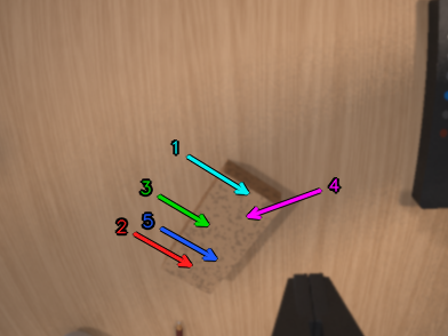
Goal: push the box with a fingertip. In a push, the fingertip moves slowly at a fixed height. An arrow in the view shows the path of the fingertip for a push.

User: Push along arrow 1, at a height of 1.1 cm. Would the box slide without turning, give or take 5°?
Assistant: No
